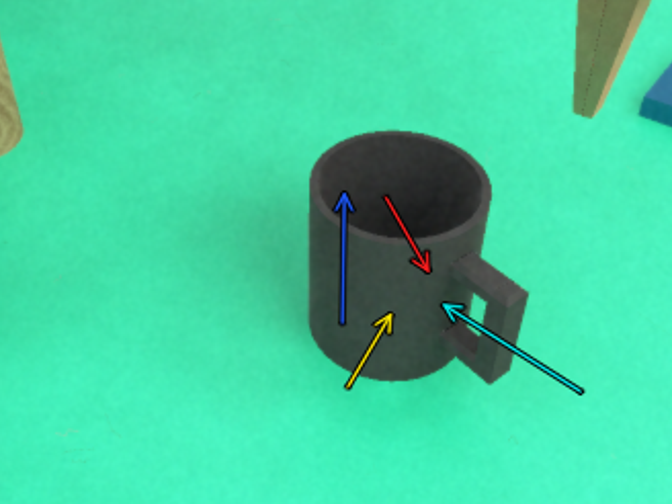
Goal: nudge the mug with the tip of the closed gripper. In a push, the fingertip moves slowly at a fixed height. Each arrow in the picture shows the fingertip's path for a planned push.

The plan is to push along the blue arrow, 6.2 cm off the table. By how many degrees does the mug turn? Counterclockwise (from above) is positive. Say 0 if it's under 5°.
-49
